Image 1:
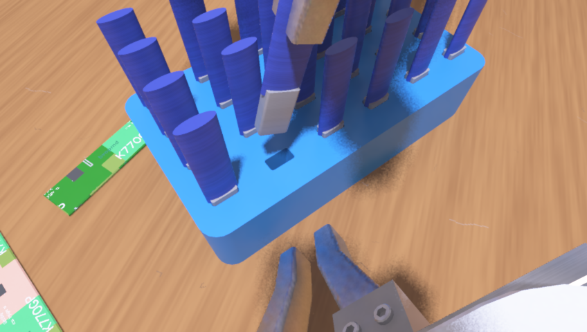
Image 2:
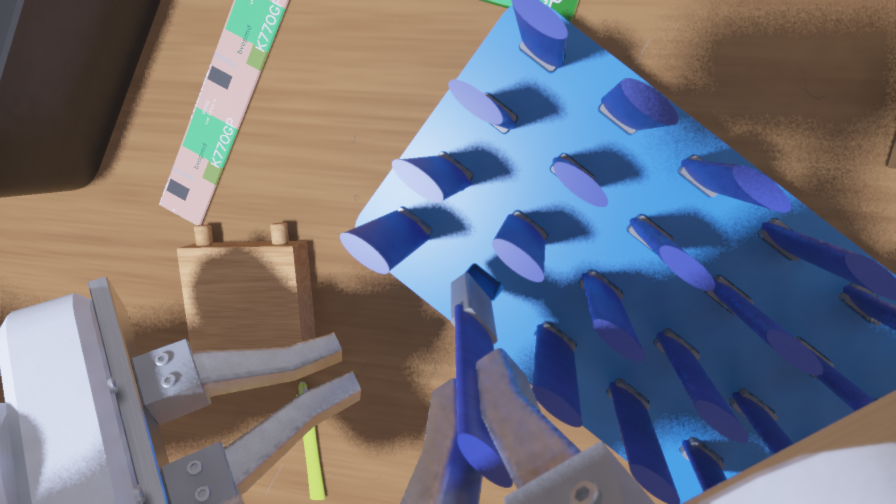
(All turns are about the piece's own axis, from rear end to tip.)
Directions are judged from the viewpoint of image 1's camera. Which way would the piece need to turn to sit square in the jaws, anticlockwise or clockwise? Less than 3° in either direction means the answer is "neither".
neither
